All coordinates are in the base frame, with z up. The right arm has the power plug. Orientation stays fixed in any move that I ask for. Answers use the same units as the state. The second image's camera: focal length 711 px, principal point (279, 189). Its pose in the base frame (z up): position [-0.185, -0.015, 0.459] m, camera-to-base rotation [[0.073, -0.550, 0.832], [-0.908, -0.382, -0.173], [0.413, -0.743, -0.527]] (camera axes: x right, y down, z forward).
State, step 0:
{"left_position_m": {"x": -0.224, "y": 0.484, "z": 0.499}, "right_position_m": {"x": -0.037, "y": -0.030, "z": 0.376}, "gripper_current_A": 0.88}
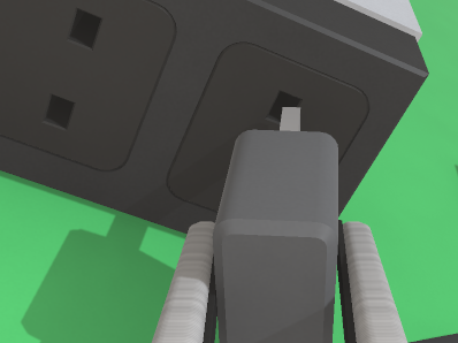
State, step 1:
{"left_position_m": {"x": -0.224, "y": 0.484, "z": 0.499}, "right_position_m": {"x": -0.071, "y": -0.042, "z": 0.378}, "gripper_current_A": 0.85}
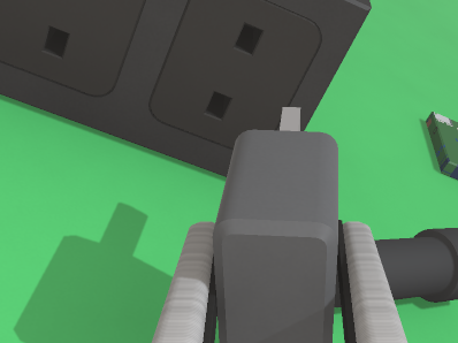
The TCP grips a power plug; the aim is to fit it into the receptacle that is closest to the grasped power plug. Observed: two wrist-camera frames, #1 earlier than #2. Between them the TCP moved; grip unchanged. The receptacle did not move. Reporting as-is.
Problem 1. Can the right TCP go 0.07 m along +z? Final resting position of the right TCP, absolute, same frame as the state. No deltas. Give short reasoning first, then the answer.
Now at {"x": -0.071, "y": -0.042, "z": 0.378}
Move by {"x": 0.000, "y": 0.000, "z": 0.070}
x: -0.071 + 0.000 = -0.071
y: -0.042 + 0.000 = -0.042
z: 0.378 + 0.070 = 0.448
Answer: {"x": -0.071, "y": -0.042, "z": 0.448}
